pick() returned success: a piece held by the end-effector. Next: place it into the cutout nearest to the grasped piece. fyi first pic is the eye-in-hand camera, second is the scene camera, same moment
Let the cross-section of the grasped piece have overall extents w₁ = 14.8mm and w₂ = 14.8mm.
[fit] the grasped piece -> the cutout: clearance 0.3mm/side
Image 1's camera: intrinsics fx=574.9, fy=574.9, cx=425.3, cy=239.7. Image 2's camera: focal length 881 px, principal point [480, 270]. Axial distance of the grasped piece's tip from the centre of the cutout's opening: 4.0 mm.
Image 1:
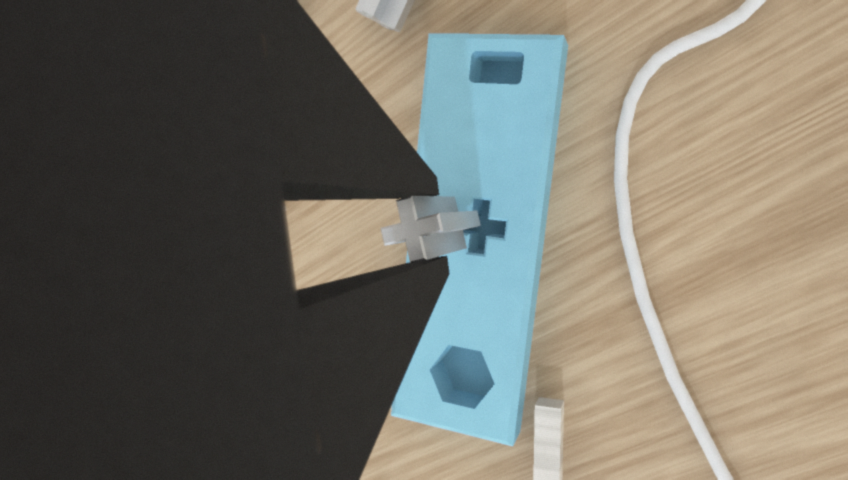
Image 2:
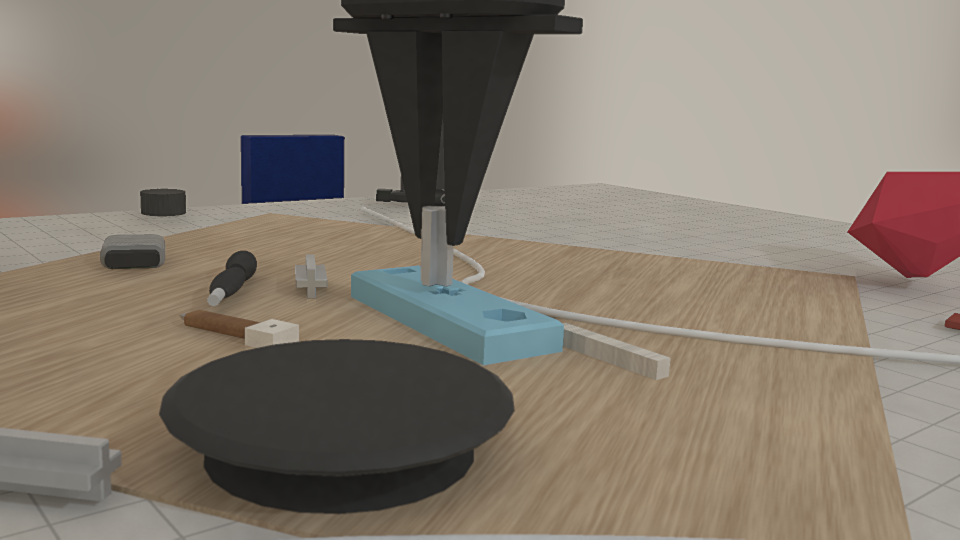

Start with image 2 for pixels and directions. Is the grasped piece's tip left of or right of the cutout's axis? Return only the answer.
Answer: left
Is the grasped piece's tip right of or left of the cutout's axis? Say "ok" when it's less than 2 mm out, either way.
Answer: left
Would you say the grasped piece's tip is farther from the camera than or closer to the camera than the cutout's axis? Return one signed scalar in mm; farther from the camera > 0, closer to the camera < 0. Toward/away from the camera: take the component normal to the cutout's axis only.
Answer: -3.0
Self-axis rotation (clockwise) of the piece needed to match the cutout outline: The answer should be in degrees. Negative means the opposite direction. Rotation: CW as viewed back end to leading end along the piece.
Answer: +20
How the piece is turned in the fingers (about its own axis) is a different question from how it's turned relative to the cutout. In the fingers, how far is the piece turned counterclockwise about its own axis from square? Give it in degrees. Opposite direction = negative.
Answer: +6
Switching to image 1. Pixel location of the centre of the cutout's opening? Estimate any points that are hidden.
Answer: [478, 226]
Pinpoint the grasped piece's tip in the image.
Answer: [454, 224]
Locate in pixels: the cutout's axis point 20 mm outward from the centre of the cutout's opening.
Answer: [457, 229]
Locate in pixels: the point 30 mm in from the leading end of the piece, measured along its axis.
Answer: [416, 229]
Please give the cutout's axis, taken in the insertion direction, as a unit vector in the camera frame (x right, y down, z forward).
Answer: [0.34, -0.06, 0.94]
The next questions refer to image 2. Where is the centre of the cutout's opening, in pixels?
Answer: [447, 291]
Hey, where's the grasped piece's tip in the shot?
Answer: [436, 283]
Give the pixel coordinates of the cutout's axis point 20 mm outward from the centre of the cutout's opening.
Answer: [448, 247]
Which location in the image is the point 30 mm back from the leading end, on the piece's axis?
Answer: [438, 216]
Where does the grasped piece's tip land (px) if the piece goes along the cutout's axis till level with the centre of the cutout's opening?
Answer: [435, 292]
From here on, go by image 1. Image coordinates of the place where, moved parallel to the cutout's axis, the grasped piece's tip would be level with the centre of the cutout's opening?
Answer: [458, 223]
